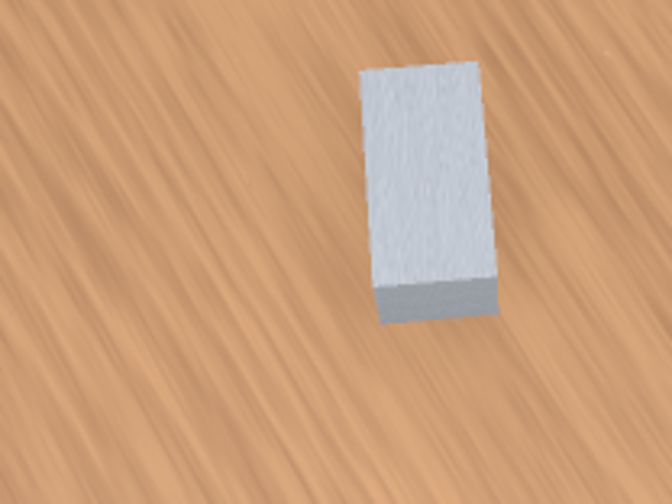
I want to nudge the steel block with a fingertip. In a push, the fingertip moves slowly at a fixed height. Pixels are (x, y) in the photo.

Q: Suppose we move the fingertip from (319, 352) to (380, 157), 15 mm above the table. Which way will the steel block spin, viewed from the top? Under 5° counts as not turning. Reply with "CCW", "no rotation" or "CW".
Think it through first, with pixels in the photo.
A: In the photo, it goes mostly up.
The center of mass is at (429, 193).
The push's line passes left of the center of mass.
Pushing up, left of the center of mass, turns it clockwise.
Answer: CW
